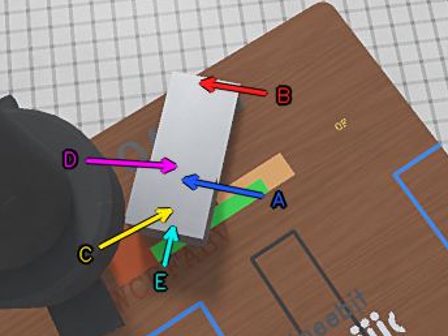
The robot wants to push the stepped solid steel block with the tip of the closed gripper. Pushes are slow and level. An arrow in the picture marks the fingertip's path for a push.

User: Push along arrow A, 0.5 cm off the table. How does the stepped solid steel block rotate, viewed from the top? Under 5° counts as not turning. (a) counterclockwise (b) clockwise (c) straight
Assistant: c

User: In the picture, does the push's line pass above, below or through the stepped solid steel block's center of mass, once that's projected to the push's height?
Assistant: Through it

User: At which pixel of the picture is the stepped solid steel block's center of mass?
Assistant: (183, 175)
